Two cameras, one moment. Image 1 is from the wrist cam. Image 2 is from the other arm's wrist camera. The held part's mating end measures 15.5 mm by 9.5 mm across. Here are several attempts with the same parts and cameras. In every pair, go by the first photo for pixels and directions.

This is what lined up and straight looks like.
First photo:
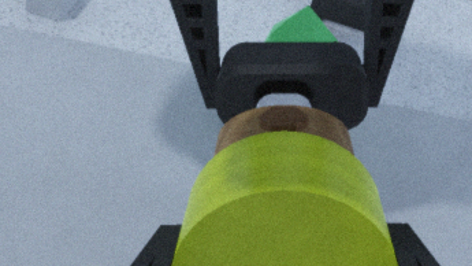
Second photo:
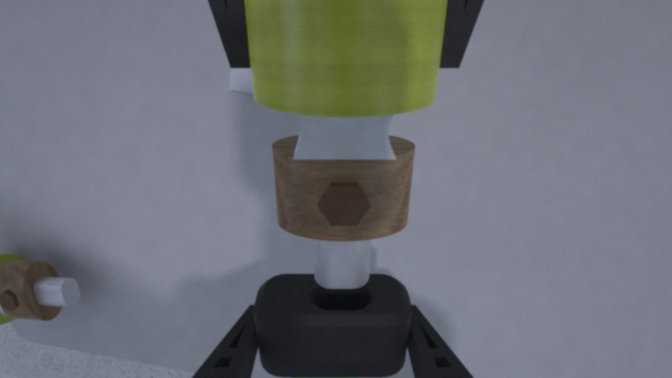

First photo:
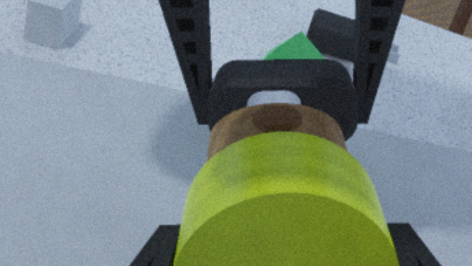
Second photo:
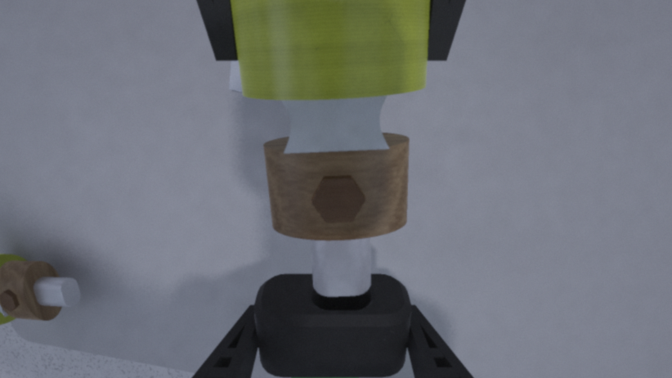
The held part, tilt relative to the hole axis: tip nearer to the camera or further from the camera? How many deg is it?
Nearer, 6 deg
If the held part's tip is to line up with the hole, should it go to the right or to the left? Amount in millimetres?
Right, 0.2 mm
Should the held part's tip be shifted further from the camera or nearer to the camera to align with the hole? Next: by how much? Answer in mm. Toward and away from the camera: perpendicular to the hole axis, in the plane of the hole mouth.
Further, 5.1 mm

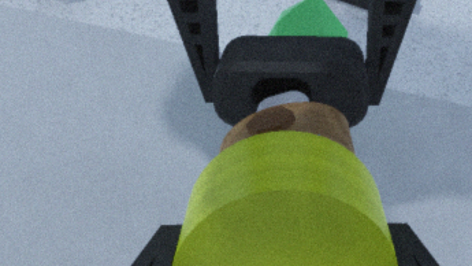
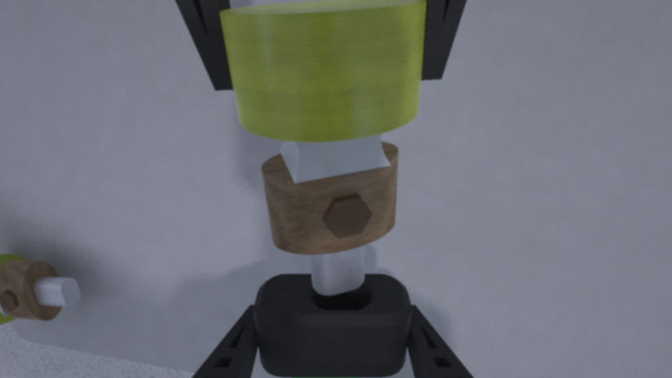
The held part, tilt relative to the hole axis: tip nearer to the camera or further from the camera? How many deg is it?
Further, 3 deg
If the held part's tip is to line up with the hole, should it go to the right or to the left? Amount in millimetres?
Left, 1.0 mm
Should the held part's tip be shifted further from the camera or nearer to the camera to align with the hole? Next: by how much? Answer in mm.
Nearer, 1.8 mm

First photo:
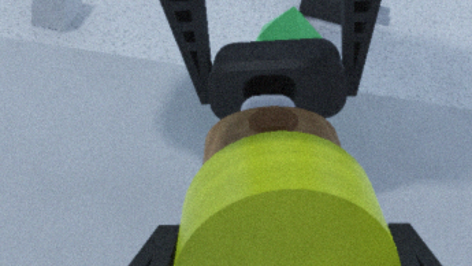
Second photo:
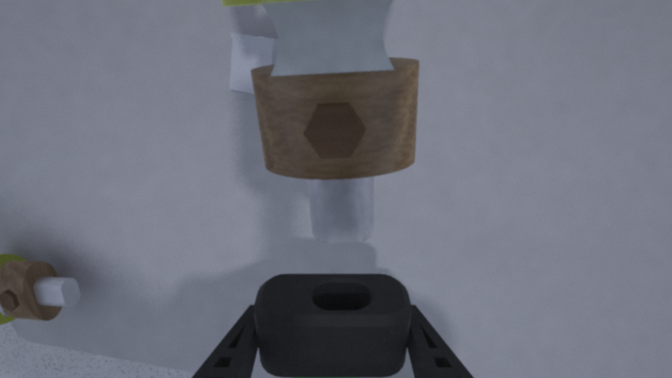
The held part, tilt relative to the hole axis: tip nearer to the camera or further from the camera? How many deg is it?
0 deg
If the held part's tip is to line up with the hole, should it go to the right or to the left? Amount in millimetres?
Right, 0.4 mm
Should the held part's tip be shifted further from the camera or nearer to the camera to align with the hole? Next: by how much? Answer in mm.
Further, 5.2 mm

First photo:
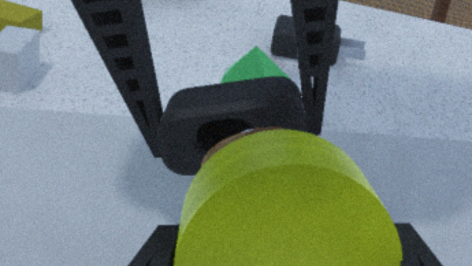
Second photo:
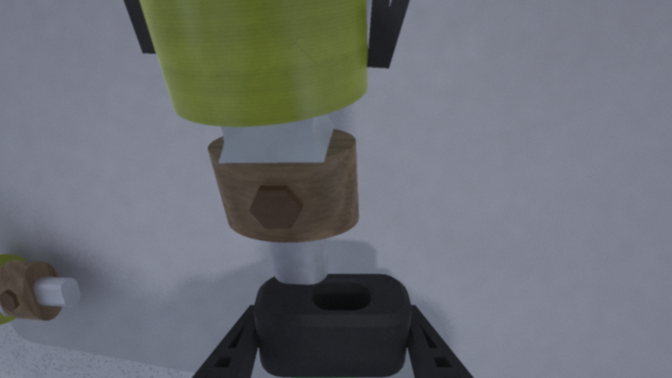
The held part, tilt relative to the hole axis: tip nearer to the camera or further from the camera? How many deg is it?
Further, 6 deg
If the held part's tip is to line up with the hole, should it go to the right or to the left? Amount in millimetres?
Left, 11.1 mm
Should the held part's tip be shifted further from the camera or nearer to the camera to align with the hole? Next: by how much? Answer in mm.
Further, 2.3 mm

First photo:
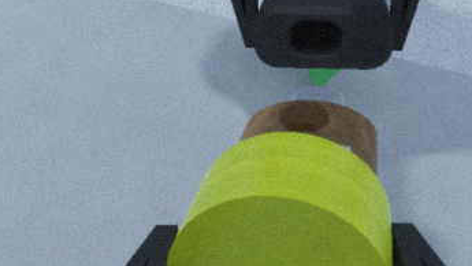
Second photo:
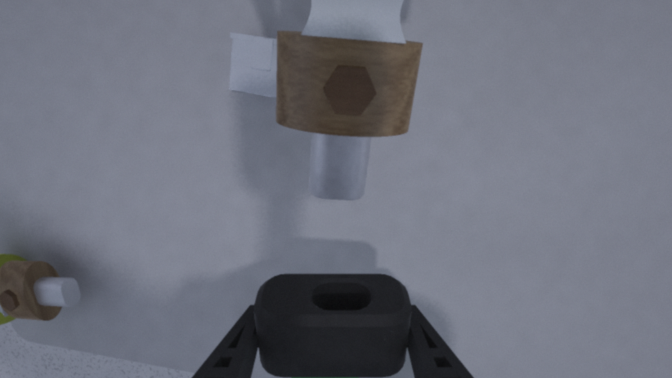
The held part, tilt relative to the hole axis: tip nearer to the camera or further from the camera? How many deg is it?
Nearer, 1 deg
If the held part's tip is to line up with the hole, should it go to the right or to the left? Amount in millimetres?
Left, 1.9 mm
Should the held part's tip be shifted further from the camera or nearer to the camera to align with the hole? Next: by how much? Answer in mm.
Nearer, 8.3 mm
